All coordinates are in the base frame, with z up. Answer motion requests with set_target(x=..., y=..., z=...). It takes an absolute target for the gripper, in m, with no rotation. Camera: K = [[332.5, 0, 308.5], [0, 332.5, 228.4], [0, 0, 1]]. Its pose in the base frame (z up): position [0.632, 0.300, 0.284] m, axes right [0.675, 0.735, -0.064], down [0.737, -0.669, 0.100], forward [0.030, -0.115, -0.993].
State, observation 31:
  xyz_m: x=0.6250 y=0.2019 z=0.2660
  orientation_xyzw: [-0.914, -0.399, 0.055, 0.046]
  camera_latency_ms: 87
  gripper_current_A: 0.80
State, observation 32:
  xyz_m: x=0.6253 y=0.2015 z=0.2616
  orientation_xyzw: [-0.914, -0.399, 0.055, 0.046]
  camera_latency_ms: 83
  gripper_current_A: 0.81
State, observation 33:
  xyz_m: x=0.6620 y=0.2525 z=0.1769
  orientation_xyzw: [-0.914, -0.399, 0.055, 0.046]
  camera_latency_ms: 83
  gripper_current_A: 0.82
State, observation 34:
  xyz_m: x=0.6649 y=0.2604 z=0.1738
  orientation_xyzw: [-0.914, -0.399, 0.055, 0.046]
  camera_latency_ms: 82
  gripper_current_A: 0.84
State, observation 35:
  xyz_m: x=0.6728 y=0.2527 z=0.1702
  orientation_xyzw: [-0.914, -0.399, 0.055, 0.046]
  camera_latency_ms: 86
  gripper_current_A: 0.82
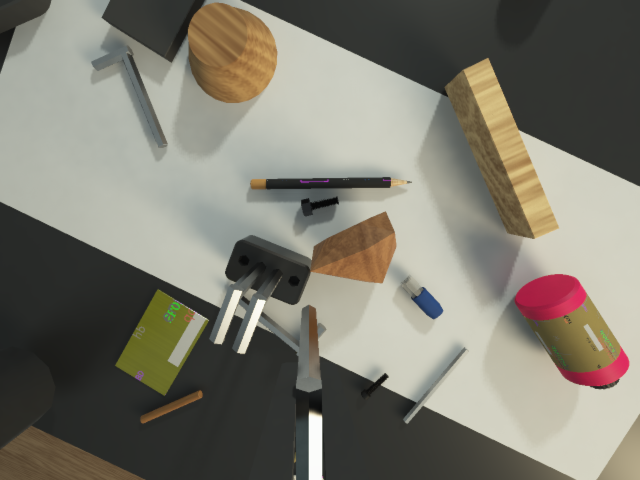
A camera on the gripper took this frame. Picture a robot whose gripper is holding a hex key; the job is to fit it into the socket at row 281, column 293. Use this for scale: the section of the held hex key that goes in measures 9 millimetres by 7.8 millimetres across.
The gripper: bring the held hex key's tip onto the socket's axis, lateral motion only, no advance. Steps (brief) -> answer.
Now at x=0.6728 y=0.2527 z=0.1702
Move by x=-0.0097 y=-0.0132 z=0.0000
x: 0.6728 - 0.0097 = 0.6631
y: 0.2527 - 0.0132 = 0.2395
z: 0.1702 + 0.0000 = 0.1702
=> set_target(x=0.6631, y=0.2395, z=0.1702)

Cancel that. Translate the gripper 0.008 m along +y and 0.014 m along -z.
set_target(x=0.6728, y=0.2607, z=0.1562)
